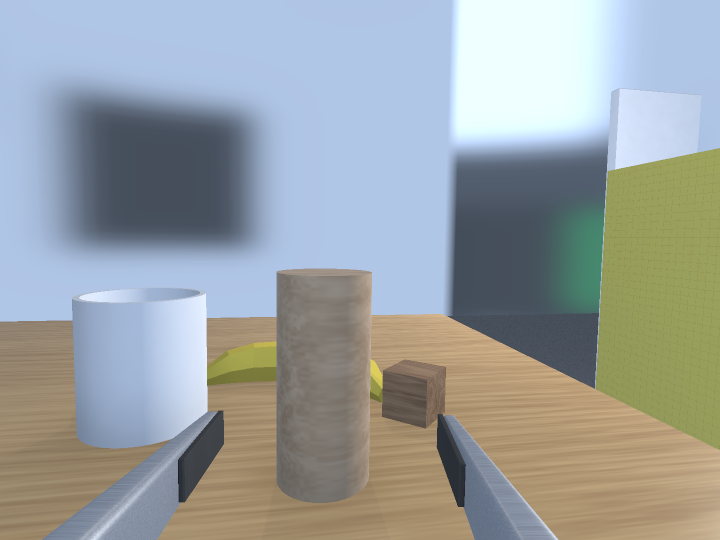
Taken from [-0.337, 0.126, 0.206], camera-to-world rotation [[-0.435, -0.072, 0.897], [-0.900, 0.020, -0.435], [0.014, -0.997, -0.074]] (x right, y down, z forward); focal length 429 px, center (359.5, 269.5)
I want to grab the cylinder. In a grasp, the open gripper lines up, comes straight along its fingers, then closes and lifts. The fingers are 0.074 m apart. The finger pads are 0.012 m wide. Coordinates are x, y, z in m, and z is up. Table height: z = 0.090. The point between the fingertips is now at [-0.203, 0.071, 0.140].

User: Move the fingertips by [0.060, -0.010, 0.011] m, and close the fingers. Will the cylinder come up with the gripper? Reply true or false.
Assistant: true

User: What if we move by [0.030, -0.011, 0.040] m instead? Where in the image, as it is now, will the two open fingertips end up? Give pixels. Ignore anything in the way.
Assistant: [240, 300] and [419, 302]

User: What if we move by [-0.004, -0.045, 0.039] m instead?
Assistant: [348, 309] and [544, 312]

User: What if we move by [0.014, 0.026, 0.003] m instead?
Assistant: [142, 414] and [352, 417]

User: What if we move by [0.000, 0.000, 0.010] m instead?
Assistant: [223, 399] and [437, 402]

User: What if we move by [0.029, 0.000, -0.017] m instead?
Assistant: [213, 439] and [393, 441]

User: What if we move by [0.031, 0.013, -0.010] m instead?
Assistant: [178, 427] and [363, 430]

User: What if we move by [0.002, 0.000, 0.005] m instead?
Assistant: [223, 412] and [434, 415]

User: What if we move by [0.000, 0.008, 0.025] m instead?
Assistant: [197, 359] and [418, 362]
